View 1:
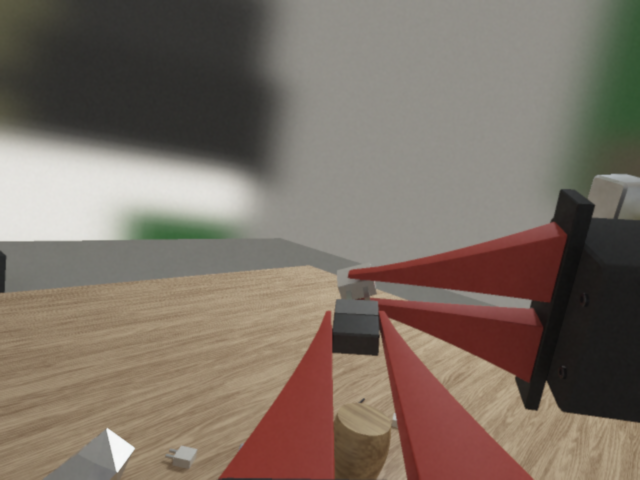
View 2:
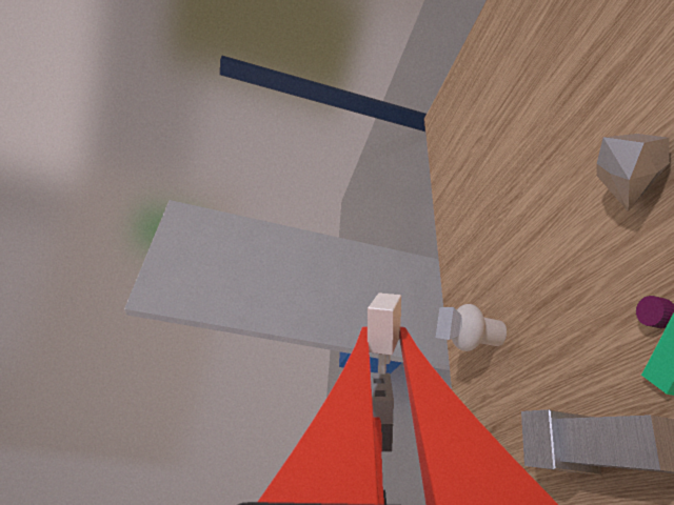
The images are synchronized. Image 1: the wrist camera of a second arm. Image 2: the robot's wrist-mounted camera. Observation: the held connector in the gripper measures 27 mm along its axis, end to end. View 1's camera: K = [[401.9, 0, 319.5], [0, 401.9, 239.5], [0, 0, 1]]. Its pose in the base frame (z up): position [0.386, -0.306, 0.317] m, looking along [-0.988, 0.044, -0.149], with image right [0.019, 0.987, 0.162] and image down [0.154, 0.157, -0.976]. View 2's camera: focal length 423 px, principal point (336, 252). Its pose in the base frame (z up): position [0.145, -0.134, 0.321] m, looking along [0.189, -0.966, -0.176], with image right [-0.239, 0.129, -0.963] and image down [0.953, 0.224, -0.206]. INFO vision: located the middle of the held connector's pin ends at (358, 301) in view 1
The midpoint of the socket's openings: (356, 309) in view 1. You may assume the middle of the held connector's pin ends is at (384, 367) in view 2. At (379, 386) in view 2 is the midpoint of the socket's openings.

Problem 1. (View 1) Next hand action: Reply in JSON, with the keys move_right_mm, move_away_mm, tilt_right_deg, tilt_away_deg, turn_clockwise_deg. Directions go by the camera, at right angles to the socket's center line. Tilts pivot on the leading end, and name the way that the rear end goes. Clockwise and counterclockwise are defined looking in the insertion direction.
{"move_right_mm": -0.9, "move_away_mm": -1.7, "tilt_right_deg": 5, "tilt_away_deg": 0, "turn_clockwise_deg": -16}
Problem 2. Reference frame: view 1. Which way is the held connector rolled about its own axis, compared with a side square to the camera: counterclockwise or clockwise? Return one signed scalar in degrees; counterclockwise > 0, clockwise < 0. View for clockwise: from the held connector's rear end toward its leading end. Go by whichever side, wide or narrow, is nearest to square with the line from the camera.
-8
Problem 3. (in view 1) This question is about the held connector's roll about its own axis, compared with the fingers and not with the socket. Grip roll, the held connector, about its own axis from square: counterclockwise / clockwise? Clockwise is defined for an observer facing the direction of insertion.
Clockwise
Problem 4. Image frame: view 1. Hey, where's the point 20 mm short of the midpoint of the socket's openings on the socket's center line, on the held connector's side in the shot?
(357, 286)
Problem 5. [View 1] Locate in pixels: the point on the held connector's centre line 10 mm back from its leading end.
(357, 290)
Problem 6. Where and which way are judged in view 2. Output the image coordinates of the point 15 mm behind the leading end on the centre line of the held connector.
(384, 330)
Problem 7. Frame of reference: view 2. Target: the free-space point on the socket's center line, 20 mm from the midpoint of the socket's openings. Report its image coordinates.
(380, 340)
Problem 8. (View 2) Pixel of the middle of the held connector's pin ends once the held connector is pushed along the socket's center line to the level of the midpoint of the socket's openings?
(383, 387)
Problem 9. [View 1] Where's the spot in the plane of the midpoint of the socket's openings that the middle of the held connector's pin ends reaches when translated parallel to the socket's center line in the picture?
(358, 313)
